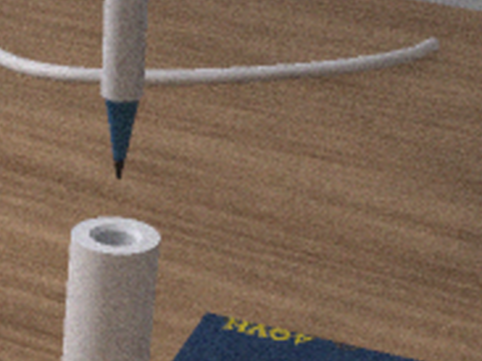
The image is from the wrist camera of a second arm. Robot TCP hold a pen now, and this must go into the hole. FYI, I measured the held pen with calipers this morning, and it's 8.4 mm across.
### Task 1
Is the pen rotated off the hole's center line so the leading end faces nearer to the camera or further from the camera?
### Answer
further

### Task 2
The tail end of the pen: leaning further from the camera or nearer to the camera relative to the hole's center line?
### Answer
nearer

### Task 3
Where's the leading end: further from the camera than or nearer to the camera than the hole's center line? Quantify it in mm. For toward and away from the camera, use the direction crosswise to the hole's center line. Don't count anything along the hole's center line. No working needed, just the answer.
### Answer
nearer, 1 mm

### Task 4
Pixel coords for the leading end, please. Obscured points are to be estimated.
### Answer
(118, 178)

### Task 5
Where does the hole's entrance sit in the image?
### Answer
(115, 235)

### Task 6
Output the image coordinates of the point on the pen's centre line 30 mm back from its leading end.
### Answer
(124, 40)

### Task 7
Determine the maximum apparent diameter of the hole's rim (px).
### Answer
43 px

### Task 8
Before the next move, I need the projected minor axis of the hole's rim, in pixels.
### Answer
18 px

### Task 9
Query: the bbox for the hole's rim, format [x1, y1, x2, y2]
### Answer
[94, 226, 137, 244]

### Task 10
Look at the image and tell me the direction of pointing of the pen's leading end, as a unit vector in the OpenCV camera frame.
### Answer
[-0.07, 0.94, 0.33]

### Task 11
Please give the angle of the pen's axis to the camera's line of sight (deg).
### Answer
64°

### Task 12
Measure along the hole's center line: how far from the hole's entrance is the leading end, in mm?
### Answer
13 mm

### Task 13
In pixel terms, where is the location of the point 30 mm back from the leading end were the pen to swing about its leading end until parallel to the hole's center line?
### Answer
(129, 37)

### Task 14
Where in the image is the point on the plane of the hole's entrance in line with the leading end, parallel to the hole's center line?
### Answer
(114, 236)

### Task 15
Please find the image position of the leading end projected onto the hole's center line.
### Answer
(120, 177)

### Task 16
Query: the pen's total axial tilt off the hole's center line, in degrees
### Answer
5°
